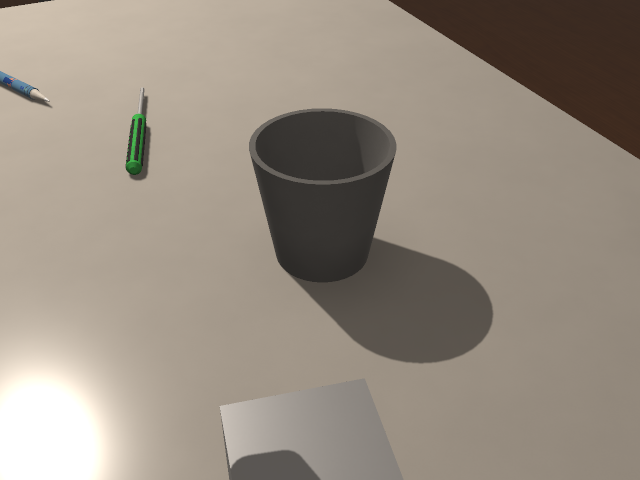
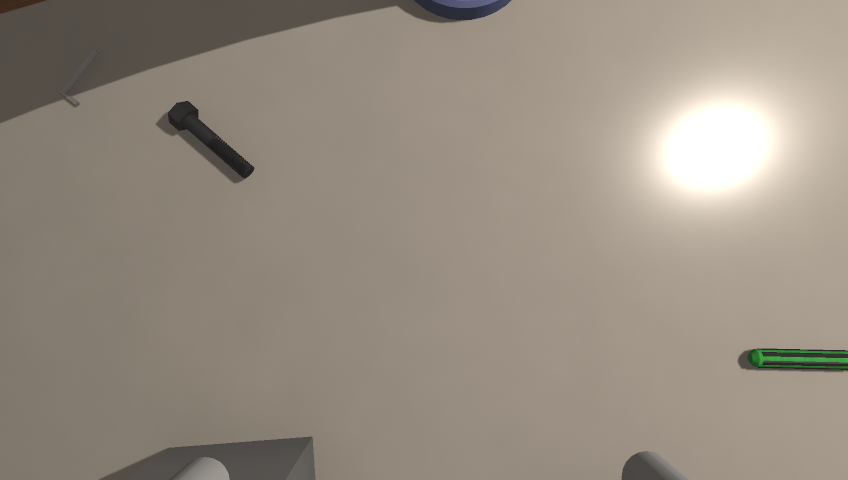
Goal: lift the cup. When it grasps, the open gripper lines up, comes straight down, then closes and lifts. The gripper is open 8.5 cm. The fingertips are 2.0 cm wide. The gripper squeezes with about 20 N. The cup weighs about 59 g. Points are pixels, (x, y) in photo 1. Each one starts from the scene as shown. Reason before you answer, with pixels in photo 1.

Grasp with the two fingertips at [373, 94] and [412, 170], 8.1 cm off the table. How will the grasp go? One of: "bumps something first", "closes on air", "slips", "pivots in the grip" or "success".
Way in: clear.
Between the pads: nothing. They close 0.4 cm short of it.
Answer: closes on air

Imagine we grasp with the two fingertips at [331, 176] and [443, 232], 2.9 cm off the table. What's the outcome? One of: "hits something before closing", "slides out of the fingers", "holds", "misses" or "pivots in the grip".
Way in: a finger hits the cup at [323, 112].
Answer: hits something before closing

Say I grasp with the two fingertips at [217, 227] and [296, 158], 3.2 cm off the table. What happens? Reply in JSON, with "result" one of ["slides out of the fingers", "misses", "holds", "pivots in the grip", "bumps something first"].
Way in: clear.
The fingers overlap it by 4.4 cm from their tips.
They meet a corner or a slope.
That's too steep for friction to hold.
Answer: {"result": "slides out of the fingers"}

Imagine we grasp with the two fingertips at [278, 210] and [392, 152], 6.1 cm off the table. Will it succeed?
Way in: clear.
The fingers overlap it by 1.6 cm from their tips.
Width at the pads: 7.6 cm
Once gripped, the pads press on it about 20° from head-on.
Weight: about 59 g
Center of mass: [322, 204], 1.5 cm horizontally from the middle of where it's gripped
The pads can hold that.
Answer: Yes

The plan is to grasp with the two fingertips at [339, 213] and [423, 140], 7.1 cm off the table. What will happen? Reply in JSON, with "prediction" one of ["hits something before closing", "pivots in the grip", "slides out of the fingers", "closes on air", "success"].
Way in: clear.
The fingers overlap it by 0.6 cm from their tips.
They meet a corner or a slope.
That's too steep for friction to hold.
Answer: {"prediction": "slides out of the fingers"}

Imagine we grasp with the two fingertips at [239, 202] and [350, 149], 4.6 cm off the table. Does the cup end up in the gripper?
Way in: clear.
The fingers overlap it by 3.1 cm from their tips.
Width at the pads: 7.2 cm
Once gripped, the pads press on it about 20° from head-on.
Weight: about 59 g
Center of mass: [322, 204], 2.3 cm horizontally from the middle of where it's gripped
The pads can hold that.
Answer: Yes.
